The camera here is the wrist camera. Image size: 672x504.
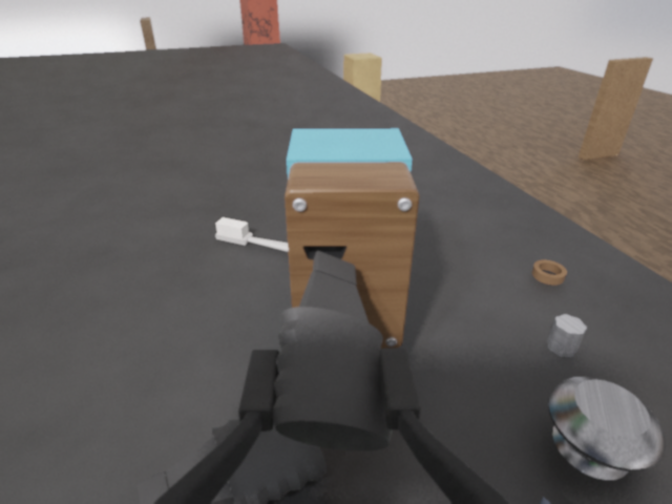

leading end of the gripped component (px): [332, 262]
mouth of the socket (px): [324, 252]
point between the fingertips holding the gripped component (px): [329, 358]
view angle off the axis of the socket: 34 degrees
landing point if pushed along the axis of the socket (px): [332, 252]
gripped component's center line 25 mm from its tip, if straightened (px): [333, 305]
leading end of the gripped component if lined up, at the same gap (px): [324, 262]
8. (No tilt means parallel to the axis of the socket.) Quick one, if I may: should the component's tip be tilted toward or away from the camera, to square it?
Away
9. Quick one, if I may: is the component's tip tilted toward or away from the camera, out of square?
Toward
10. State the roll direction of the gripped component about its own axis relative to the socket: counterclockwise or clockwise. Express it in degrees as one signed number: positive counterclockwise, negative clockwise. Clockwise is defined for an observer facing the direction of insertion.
-30
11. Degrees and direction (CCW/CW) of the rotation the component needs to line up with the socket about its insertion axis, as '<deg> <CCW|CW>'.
30 CCW
